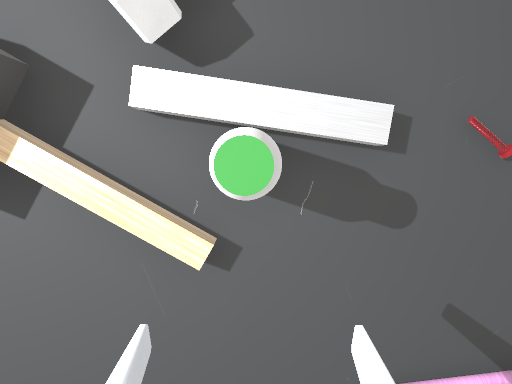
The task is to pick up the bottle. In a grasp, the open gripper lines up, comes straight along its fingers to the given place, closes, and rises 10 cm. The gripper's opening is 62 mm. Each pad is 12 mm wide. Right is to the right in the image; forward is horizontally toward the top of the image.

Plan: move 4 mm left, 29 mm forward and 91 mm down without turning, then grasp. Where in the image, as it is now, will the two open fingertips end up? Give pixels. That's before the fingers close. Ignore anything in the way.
(187, 203) and (301, 204)

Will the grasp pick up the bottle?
No.

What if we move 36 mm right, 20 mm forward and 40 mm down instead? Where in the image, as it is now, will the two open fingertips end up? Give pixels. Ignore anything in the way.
(263, 240) and (414, 241)

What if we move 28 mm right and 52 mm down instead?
(245, 278) and (384, 279)

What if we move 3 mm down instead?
(152, 331) and (350, 332)

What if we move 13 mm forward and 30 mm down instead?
(171, 263) and (332, 264)

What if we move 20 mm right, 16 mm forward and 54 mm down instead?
(228, 242) and (366, 243)

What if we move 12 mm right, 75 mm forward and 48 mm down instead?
(206, 105) and (355, 106)
